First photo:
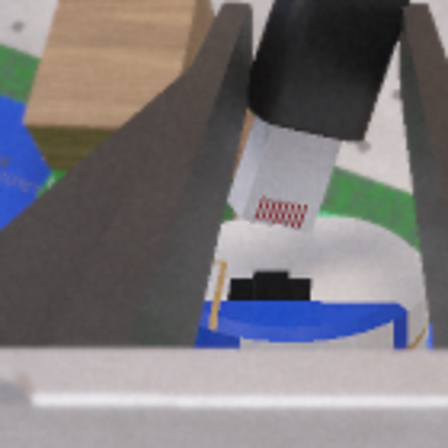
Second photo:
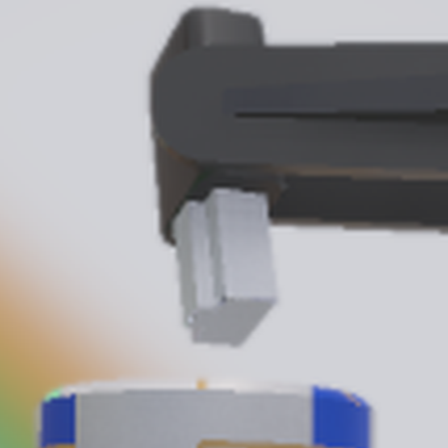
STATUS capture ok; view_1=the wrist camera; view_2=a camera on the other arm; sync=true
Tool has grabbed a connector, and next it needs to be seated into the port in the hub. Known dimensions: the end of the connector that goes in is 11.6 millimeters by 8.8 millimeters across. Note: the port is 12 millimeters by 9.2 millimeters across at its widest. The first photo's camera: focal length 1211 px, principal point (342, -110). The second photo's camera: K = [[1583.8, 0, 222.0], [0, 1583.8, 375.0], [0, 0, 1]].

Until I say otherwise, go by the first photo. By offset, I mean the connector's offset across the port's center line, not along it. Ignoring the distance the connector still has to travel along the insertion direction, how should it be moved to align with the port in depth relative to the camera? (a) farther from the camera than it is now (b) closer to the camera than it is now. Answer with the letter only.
b
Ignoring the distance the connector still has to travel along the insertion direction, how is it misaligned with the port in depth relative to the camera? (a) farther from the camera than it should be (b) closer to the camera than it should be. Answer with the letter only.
a
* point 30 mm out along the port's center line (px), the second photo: (279, 149)
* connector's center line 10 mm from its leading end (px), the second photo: (226, 250)
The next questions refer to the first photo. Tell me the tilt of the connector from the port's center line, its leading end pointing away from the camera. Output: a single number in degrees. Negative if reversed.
-6
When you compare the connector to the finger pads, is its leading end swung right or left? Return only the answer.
left
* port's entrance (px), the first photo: (269, 289)
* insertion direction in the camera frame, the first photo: [0.00, 0.99, 0.15]
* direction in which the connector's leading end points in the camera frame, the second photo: [0.09, 0.89, -0.45]
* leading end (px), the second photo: (234, 323)
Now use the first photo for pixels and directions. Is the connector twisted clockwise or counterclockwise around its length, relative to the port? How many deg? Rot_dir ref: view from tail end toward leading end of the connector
22 degrees counterclockwise
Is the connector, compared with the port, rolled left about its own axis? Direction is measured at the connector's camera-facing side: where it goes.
no
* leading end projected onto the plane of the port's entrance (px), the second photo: (232, 396)
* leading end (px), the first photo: (268, 217)
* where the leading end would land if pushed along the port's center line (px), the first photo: (269, 273)
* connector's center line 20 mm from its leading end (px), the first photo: (312, 90)
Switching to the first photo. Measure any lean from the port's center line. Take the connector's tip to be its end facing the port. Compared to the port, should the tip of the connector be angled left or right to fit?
Right.
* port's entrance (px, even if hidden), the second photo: (275, 397)
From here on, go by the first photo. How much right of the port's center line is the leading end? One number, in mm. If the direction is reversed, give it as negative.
-0.1
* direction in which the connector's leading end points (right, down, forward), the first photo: [-0.32, 0.95, 0.03]
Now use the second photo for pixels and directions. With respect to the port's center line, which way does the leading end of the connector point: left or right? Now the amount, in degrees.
7 degrees right
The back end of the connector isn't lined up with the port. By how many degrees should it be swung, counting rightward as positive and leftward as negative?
+7°
